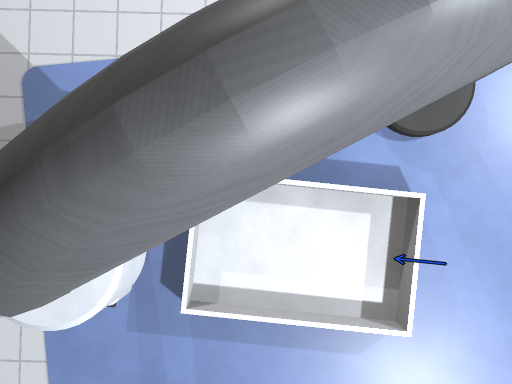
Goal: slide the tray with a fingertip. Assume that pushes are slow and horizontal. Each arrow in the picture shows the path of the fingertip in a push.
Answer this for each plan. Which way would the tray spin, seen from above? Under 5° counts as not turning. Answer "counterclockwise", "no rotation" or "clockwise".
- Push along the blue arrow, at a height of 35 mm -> no rotation
